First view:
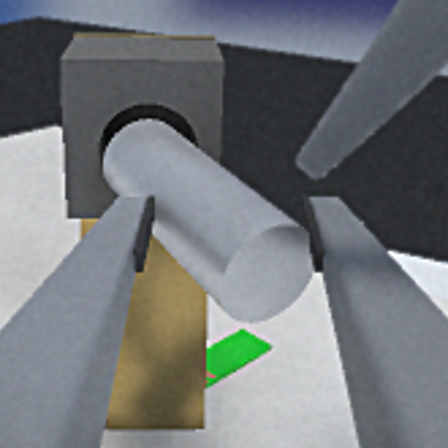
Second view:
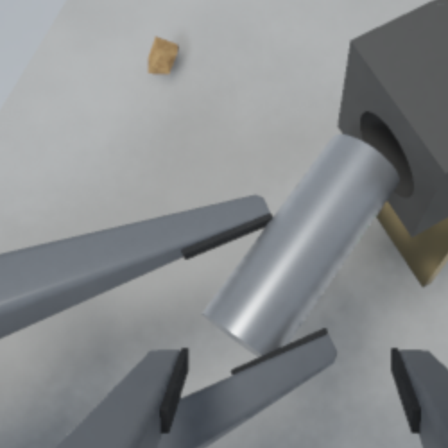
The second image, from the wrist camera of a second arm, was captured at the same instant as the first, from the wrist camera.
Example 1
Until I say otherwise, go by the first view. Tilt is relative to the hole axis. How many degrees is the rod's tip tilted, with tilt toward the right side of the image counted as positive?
-25°

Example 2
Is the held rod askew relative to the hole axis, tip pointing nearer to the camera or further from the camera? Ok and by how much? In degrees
2 degrees nearer

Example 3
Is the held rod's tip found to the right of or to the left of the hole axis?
Left
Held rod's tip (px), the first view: (142, 159)
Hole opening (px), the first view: (148, 150)
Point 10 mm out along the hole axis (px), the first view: (148, 165)
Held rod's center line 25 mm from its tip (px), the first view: (188, 202)
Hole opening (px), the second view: (385, 155)
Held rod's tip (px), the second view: (364, 161)
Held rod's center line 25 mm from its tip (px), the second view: (311, 235)
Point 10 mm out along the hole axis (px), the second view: (354, 171)
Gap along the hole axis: 5.9 mm
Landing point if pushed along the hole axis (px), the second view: (383, 151)
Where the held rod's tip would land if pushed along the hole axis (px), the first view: (143, 150)

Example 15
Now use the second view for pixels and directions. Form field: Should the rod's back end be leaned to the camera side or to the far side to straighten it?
The back end should be leaned 6° to the far side.

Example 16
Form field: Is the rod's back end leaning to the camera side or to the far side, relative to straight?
The back end leans 6° to the camera side.
